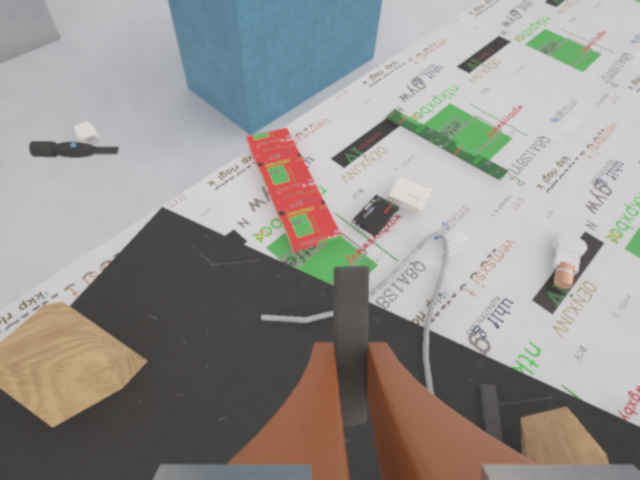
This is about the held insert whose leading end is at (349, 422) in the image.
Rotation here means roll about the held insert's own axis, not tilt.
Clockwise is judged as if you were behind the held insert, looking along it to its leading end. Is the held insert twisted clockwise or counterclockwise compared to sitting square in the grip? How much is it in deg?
8 degrees counterclockwise
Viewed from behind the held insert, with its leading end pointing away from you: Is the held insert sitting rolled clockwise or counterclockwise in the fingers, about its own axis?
counterclockwise
